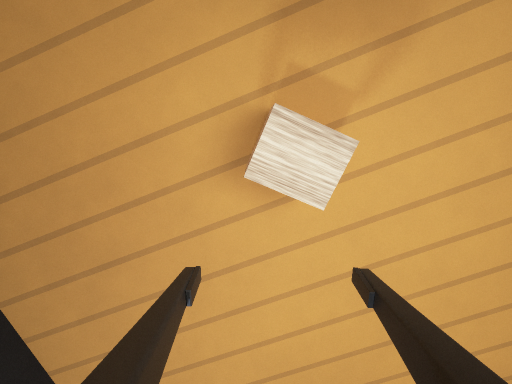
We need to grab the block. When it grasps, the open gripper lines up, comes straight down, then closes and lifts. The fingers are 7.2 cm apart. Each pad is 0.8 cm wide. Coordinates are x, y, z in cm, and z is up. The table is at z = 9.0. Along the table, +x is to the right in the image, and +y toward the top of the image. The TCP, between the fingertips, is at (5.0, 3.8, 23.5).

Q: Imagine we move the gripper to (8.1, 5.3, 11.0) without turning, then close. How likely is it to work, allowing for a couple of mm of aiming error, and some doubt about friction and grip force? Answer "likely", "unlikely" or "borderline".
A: unlikely
